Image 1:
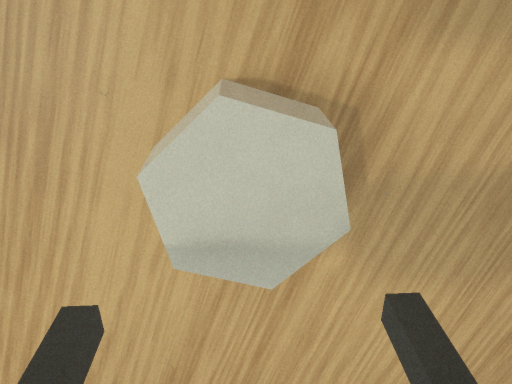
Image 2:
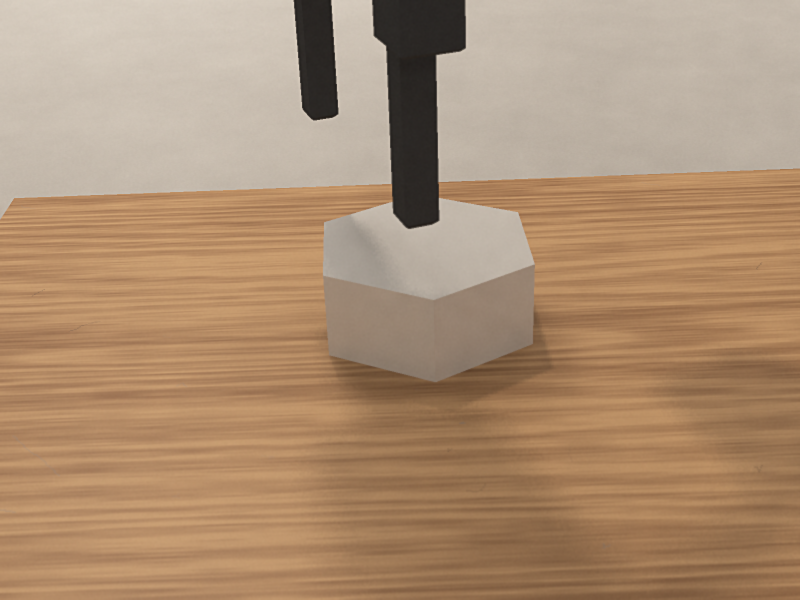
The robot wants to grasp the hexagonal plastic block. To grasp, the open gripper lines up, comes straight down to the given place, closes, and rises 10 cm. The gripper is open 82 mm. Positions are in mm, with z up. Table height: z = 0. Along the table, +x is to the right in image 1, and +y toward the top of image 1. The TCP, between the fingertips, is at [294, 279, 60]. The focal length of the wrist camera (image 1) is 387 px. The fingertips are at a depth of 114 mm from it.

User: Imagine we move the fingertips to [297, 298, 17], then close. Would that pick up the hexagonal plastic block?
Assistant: Yes

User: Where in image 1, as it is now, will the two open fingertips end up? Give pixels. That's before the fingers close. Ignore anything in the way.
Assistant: [138, 192] and [358, 186]

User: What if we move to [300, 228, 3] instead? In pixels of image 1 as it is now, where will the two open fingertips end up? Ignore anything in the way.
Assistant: [171, 311] and [340, 304]
